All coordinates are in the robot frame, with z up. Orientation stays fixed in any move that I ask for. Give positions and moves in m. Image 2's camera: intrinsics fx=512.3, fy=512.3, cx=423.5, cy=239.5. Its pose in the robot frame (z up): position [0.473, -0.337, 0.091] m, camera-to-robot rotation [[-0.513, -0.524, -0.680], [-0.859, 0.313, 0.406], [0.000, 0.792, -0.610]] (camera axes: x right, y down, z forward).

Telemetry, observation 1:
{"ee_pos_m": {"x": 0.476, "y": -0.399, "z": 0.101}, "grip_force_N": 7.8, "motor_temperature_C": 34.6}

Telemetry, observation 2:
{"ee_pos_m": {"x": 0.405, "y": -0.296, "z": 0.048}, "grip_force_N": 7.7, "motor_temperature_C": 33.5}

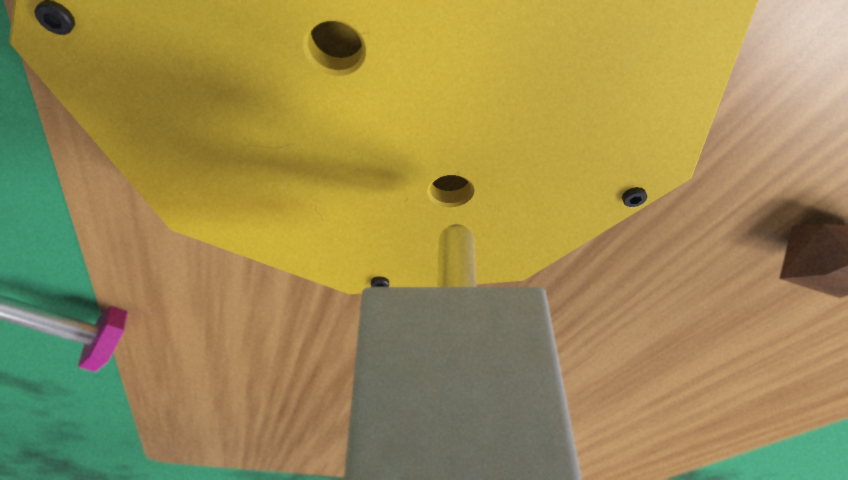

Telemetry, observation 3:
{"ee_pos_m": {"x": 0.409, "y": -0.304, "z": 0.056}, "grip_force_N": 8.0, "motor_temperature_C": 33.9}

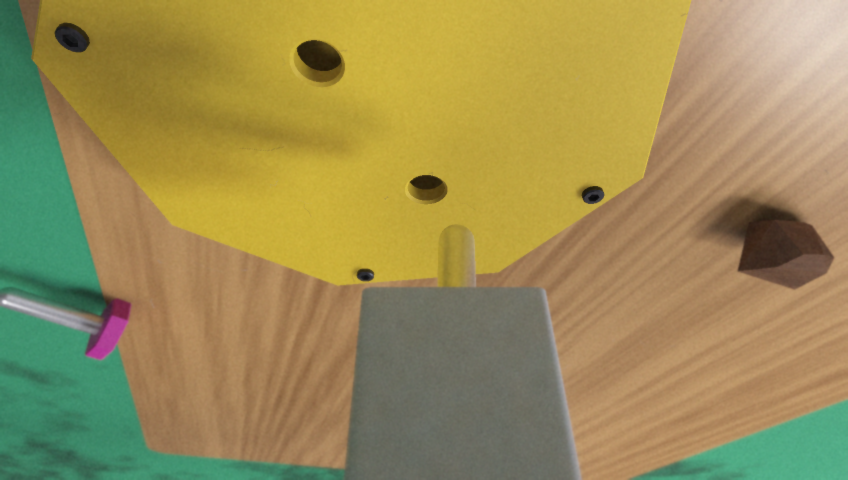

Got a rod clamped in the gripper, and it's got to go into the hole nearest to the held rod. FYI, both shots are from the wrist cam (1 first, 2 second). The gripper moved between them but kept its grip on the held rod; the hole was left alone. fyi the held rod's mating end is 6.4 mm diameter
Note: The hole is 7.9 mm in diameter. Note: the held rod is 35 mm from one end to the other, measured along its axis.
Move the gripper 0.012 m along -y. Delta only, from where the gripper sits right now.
{"x": 0.000, "y": -0.012, "z": 0.000}
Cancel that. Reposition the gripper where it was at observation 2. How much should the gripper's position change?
{"x": -0.004, "y": 0.008, "z": -0.008}
